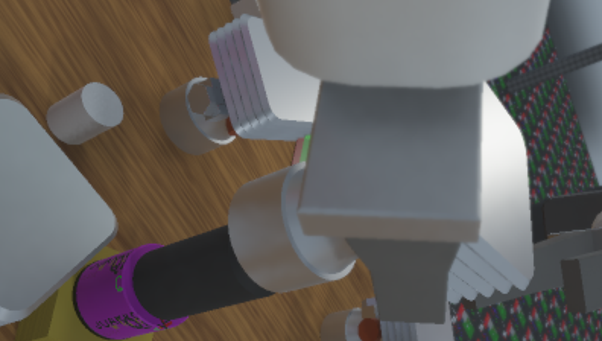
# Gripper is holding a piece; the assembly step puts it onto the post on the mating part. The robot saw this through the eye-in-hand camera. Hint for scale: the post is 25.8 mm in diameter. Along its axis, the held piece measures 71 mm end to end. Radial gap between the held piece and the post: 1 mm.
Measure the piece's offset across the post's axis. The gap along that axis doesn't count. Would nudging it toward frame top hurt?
Yes

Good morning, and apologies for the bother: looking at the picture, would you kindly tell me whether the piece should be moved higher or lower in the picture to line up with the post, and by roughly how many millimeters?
Lower, by 5 mm

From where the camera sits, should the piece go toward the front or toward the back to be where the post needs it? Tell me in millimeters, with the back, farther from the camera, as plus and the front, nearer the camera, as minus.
+10 mm

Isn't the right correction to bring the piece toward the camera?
No

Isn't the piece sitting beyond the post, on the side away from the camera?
No
